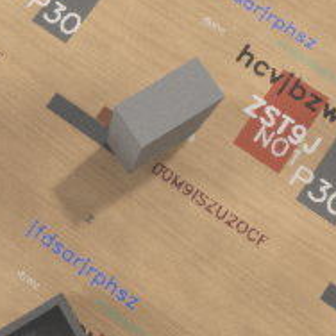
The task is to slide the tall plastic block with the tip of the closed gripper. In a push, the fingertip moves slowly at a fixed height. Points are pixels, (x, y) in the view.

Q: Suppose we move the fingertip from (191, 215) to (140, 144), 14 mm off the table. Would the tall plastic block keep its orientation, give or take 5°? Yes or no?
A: No
